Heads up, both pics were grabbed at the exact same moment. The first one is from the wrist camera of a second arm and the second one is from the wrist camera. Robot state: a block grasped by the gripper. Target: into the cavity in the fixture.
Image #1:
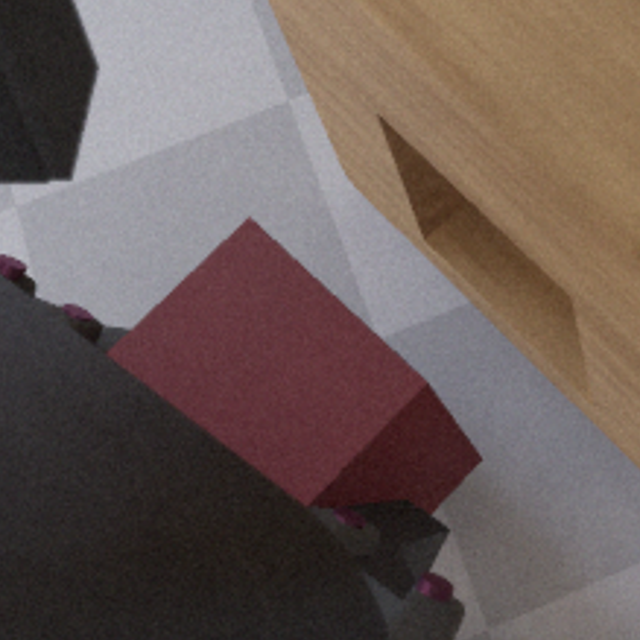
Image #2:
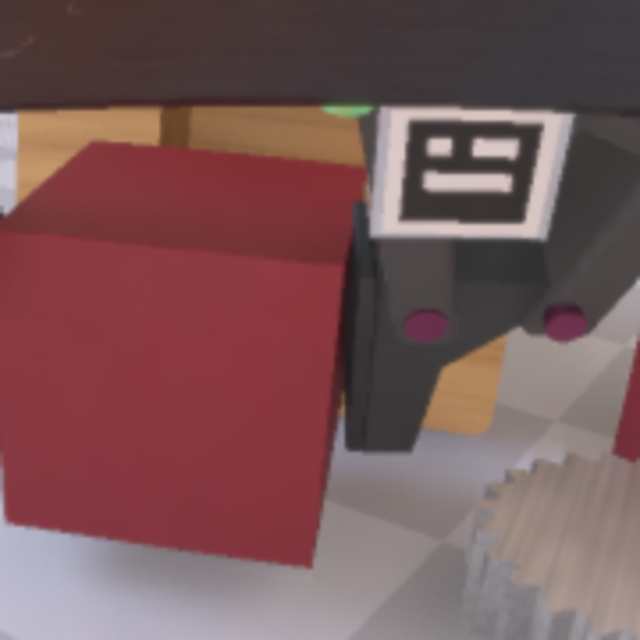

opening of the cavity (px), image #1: (489,265)
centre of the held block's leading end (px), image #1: (371,342)
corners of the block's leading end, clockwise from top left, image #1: (249,216), (428,381), (483,459), (324,310)
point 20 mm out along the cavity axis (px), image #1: (387,354)
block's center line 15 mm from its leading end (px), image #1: (297,416)
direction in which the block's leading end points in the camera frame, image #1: [0.68, -0.69, 0.24]
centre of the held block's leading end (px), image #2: (219,280)
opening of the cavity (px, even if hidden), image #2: (281,225)
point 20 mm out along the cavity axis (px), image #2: (256,258)
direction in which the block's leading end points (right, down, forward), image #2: [0.13, -0.48, 0.87]
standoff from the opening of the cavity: 2.00 cm
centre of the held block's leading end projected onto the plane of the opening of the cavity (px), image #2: (248,245)
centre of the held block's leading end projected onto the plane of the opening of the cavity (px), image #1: (471,255)

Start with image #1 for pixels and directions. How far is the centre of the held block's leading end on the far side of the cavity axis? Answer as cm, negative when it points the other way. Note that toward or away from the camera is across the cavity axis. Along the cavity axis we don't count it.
+0.56

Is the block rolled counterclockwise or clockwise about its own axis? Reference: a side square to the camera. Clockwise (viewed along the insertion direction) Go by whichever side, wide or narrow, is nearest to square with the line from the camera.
counterclockwise

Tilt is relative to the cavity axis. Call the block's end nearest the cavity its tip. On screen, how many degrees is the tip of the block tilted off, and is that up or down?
5°, up

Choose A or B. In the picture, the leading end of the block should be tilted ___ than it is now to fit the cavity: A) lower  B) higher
A

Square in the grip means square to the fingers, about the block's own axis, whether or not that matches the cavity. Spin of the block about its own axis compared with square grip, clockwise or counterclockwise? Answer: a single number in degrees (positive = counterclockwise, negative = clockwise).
-4

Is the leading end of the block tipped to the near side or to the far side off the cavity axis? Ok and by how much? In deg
3 degrees to the near side

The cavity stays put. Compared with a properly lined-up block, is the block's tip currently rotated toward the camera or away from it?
The tip is rotated 3° toward the camera.

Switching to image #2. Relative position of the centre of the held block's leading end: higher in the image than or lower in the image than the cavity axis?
lower

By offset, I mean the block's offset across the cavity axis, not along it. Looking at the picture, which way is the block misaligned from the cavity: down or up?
Down

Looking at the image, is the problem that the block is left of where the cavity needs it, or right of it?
It's left of it.
